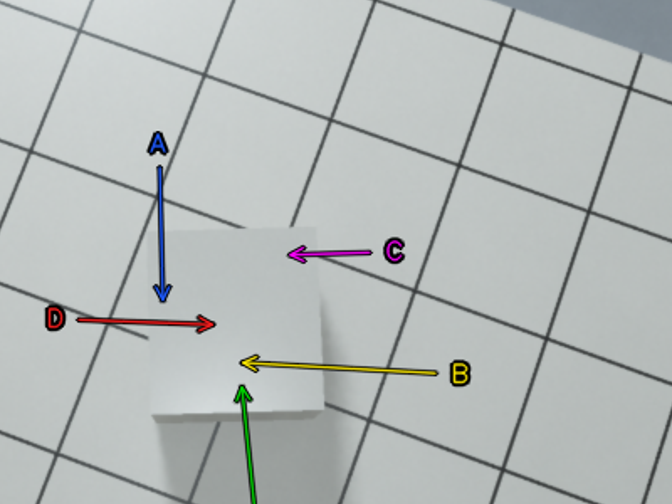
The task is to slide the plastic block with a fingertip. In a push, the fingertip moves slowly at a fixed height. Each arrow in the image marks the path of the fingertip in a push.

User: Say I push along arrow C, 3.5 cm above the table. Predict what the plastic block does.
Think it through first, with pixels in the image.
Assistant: The push goes from [369, 252] to [290, 254].
In the image, it goes mostly left.
The center of mass is at [233, 329].
The push's line passes above the center of mass.
Pushing left, above the center of mass, turns it counterclockwise.
Answer: It slides, and turns counterclockwise by about 15° (seen from above).
